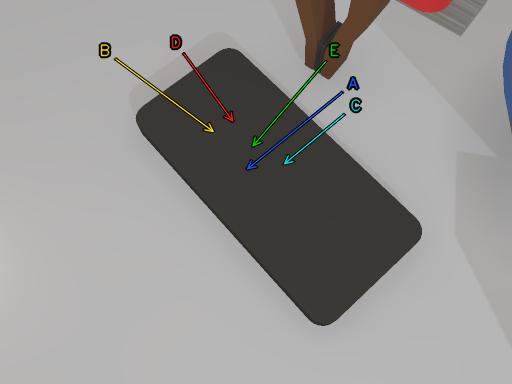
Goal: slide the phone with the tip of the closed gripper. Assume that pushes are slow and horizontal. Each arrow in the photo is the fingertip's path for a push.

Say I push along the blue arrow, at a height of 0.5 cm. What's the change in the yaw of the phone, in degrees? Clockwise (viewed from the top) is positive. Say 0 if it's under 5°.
-22
